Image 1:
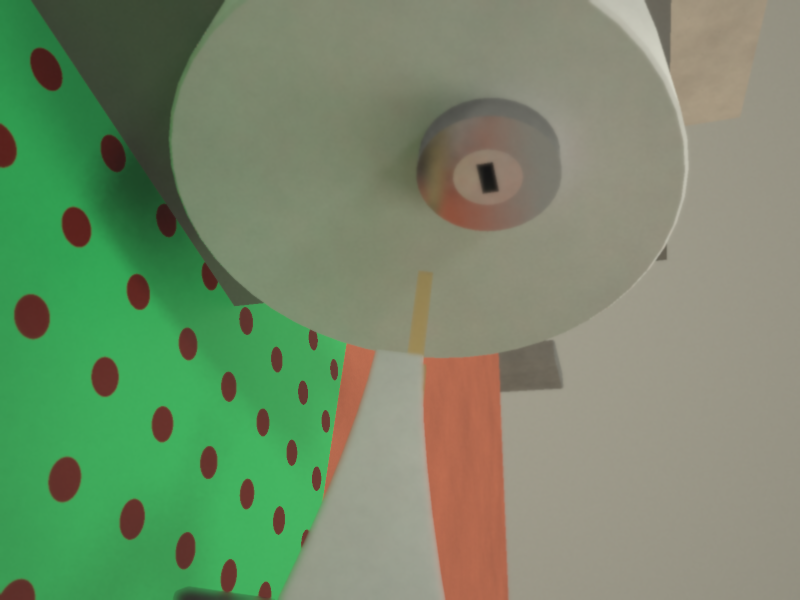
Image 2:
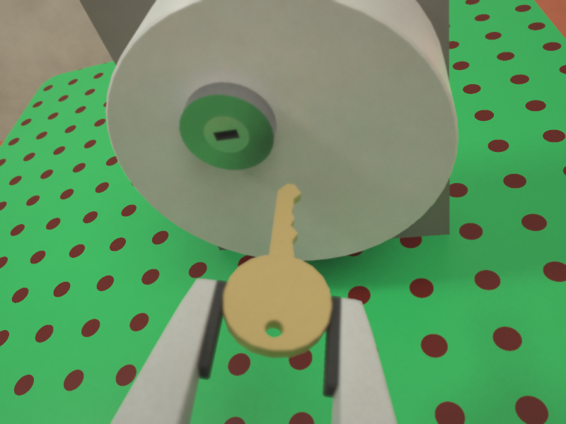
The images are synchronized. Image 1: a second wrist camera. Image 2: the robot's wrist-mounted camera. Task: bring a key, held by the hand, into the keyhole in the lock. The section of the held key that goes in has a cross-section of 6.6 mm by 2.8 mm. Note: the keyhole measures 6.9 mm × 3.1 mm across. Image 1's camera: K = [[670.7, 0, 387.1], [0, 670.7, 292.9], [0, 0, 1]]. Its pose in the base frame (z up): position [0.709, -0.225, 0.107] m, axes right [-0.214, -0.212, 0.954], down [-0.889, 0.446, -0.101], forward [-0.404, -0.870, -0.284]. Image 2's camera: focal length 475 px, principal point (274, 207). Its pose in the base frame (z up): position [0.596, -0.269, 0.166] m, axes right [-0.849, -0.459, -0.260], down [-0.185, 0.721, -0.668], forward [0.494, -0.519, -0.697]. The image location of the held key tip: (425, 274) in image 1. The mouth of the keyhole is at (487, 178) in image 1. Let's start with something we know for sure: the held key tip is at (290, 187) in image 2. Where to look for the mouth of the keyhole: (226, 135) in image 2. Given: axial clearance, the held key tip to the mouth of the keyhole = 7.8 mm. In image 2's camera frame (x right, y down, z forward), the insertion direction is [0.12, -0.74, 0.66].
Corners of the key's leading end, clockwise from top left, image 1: (418, 270), (432, 272), (431, 279), (417, 277)
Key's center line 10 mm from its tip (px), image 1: (420, 313)
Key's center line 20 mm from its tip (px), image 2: (283, 245)
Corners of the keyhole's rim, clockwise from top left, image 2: (212, 132), (236, 129), (240, 137), (216, 141)
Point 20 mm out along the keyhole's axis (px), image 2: (211, 187)
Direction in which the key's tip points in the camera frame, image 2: [0.11, -0.74, 0.66]
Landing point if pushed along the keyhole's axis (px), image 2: (293, 168)
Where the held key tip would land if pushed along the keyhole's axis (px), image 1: (428, 247)

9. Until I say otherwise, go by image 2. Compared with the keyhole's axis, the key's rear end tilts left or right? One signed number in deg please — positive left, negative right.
-1

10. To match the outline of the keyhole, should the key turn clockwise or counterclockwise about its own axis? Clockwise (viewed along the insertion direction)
Counterclockwise

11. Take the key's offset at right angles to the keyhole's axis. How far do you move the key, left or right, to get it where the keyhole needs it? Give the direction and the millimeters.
20.1 mm left

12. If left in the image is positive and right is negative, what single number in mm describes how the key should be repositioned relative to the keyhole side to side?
+20.1 mm

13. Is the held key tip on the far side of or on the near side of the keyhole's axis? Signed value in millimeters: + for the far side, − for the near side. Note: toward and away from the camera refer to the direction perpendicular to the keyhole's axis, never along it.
6.9

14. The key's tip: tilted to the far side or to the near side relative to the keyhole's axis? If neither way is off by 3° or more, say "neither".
neither

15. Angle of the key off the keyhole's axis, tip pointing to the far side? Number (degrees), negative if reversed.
0

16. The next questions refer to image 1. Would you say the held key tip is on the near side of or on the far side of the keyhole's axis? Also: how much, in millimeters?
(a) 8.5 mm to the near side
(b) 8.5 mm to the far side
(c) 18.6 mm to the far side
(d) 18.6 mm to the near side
c

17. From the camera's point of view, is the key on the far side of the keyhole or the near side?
The far side
